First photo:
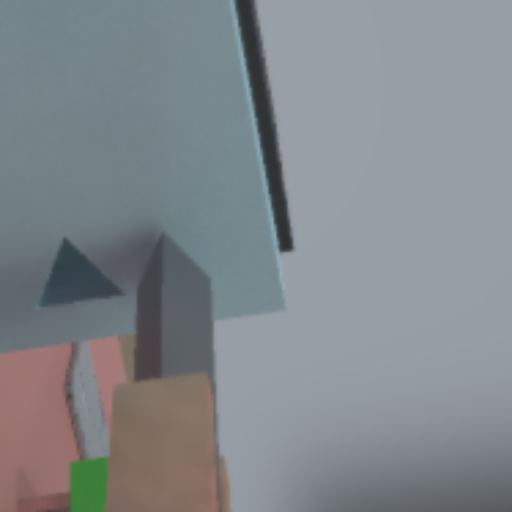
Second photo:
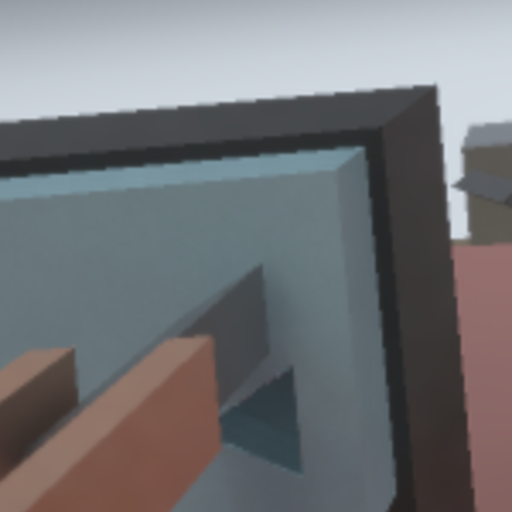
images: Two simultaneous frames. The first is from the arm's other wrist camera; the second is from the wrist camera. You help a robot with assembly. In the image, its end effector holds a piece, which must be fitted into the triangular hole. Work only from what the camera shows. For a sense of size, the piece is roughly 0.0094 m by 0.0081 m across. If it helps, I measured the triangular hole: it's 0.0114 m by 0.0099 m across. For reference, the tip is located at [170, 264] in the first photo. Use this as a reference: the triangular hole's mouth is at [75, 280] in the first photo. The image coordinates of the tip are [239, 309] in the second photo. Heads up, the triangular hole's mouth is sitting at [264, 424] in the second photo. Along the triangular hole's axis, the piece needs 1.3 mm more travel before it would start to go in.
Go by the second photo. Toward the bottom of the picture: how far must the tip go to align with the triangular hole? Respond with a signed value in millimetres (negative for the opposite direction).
12
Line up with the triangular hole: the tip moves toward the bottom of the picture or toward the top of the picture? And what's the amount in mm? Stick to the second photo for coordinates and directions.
Down, 12 mm
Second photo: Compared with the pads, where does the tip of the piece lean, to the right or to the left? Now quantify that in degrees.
0°
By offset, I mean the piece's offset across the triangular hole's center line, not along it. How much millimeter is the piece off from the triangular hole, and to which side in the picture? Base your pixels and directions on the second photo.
2 mm to the left
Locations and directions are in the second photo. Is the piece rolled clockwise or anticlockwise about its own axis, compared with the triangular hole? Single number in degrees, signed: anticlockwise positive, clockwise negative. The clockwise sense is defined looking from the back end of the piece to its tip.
-1
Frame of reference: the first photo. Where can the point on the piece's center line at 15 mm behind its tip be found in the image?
[170, 339]
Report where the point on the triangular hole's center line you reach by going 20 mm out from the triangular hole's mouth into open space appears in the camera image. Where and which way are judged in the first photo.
[63, 382]
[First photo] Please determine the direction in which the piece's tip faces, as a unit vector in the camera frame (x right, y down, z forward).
[0.00, -0.45, 0.89]
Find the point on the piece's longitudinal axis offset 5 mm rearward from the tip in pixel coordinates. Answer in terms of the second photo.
[226, 321]
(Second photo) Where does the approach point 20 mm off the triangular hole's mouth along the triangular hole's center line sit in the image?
[210, 493]
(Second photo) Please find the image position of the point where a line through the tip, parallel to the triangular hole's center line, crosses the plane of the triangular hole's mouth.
[243, 306]
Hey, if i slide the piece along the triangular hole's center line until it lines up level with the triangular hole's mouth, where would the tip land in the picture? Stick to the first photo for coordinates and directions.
[170, 258]
